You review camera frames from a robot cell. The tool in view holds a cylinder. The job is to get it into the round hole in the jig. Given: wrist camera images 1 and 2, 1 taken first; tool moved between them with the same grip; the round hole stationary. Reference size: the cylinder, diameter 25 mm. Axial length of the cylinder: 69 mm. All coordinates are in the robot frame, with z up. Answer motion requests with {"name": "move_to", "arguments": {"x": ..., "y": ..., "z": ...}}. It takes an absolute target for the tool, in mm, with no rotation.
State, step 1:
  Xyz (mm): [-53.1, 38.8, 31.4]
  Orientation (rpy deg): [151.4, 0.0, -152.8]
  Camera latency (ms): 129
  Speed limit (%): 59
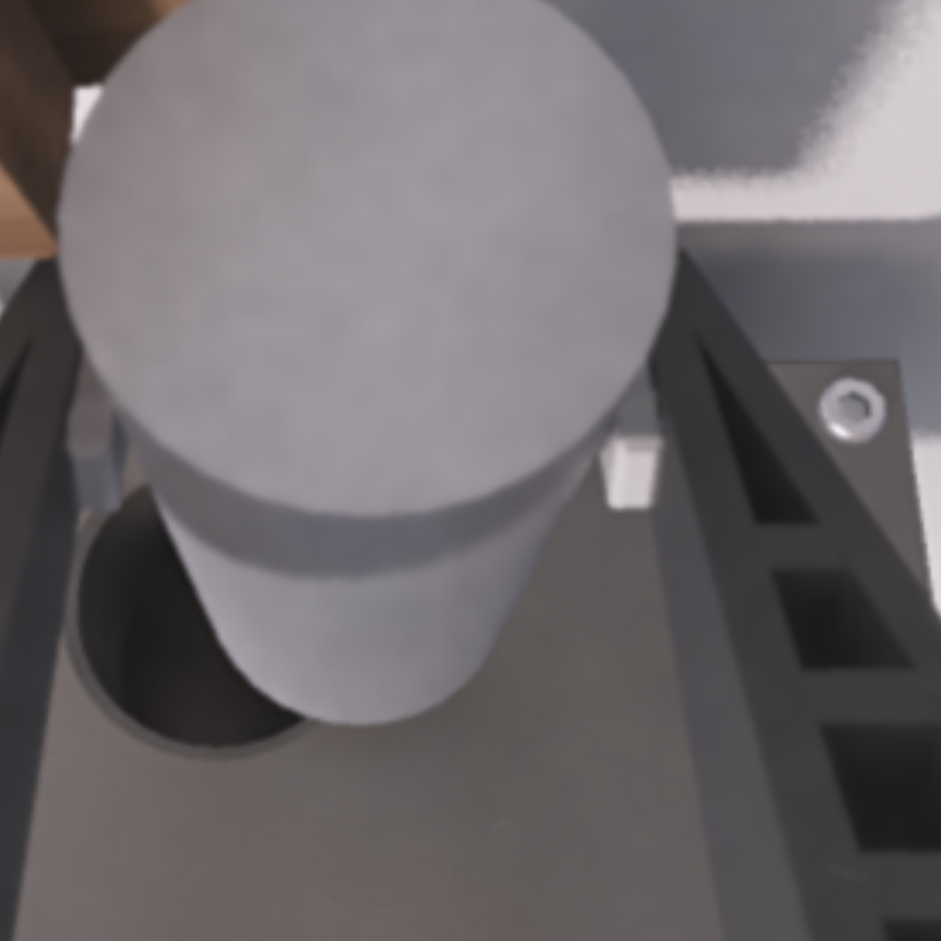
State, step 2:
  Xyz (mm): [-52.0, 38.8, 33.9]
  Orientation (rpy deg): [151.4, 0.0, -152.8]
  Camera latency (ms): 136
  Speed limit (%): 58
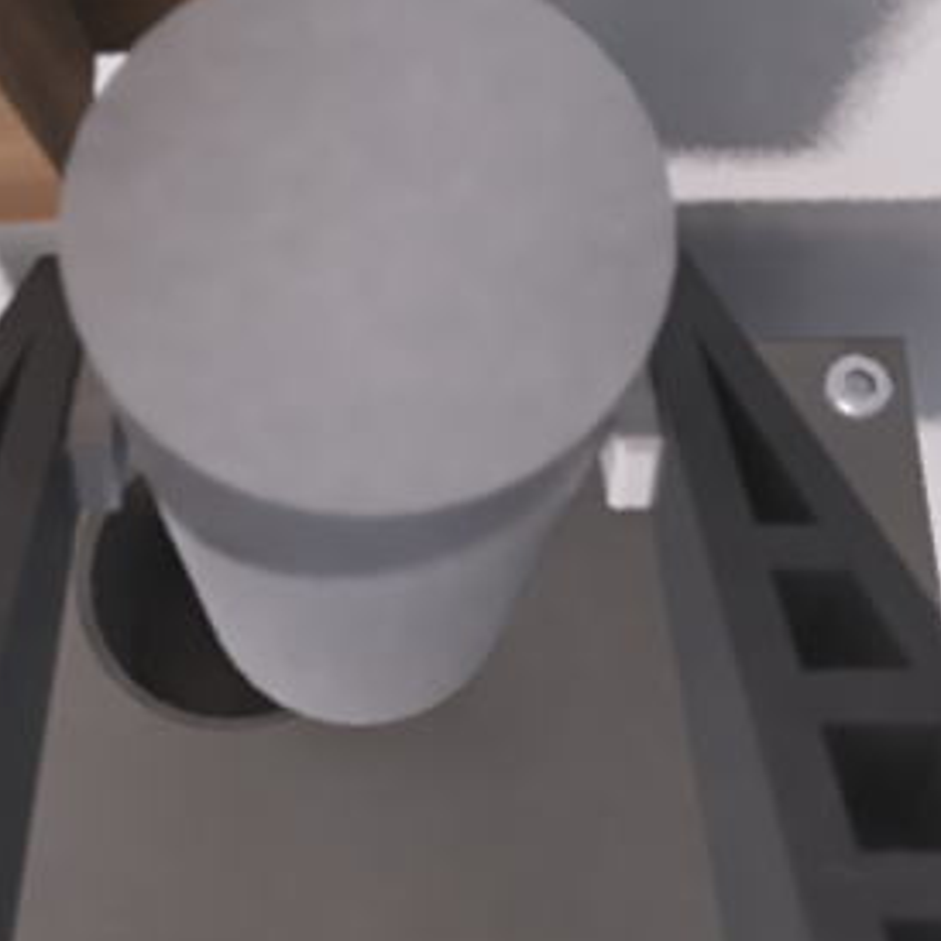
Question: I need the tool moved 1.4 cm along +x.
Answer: {"name": "move_to", "arguments": {"x": -38.0, "y": 38.8, "z": 33.9}}
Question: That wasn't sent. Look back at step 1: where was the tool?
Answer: [-53.1, 38.8, 31.4]
